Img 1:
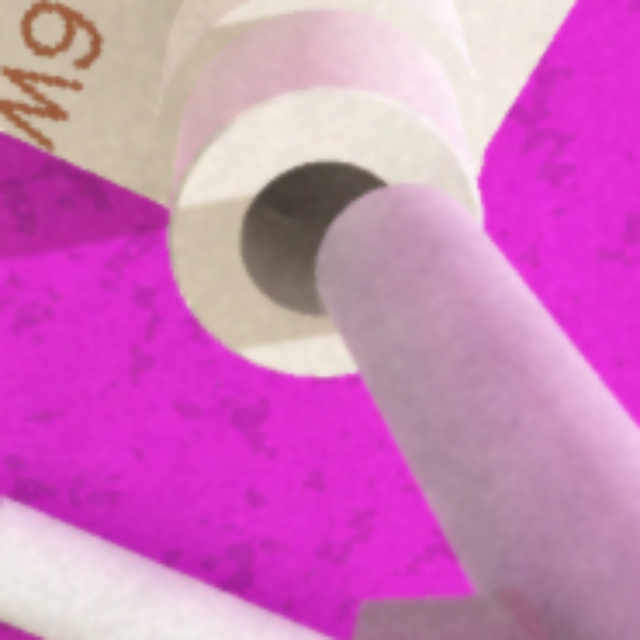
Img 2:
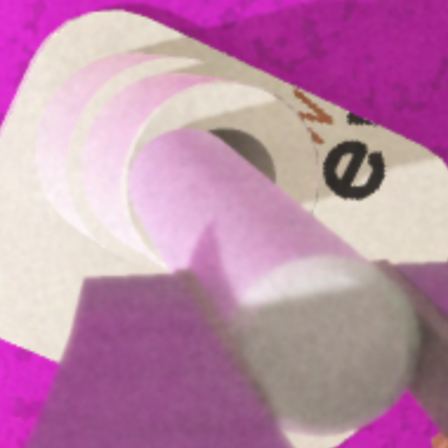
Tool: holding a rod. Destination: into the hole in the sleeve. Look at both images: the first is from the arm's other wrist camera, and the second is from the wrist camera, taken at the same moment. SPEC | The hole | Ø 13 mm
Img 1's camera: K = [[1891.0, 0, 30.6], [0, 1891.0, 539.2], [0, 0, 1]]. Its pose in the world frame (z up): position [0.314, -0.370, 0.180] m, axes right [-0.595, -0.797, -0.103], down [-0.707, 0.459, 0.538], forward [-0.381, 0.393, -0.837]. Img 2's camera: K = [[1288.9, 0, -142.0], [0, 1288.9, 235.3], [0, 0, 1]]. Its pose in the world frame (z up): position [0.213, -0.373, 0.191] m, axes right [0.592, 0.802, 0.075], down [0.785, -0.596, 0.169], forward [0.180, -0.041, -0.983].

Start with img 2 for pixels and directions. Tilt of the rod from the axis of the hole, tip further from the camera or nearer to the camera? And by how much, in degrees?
Further, 9 degrees
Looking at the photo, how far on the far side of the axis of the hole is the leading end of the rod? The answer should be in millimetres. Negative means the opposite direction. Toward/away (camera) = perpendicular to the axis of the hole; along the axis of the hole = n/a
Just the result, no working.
-5.2
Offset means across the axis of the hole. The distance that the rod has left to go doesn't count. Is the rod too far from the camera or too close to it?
Too close to the camera, by 5.2 mm.
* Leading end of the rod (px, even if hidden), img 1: (395, 258)
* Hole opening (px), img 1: (324, 240)
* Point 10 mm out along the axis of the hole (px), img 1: (327, 295)
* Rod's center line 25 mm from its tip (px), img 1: (487, 401)
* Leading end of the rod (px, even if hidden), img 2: (183, 181)
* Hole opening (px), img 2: (222, 182)
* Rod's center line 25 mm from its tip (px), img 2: (220, 225)
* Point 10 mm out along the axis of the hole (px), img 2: (254, 194)
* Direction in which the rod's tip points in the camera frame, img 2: [0.10, -0.21, 0.97]
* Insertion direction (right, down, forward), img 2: [-0.08, -0.17, 0.98]
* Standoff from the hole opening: 2.0 mm
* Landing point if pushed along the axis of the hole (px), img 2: (178, 179)
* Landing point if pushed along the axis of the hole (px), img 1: (393, 248)
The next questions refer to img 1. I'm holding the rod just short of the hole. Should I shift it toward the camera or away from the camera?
I should shift it toward the camera.
